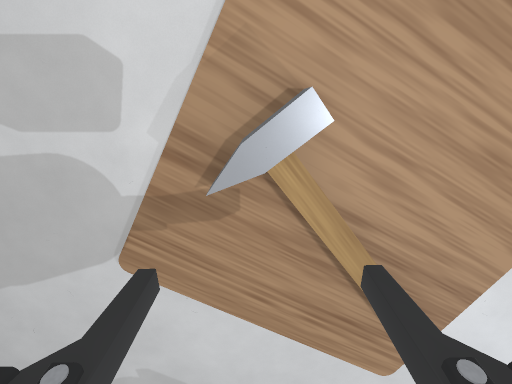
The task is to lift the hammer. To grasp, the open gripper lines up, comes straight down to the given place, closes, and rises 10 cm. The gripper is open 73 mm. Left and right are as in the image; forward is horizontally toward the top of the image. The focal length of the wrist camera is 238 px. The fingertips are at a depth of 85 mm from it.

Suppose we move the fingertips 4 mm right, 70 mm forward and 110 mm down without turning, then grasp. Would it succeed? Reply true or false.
false

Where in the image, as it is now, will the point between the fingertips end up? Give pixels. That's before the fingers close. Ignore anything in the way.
[264, 85]

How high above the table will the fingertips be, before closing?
2 mm
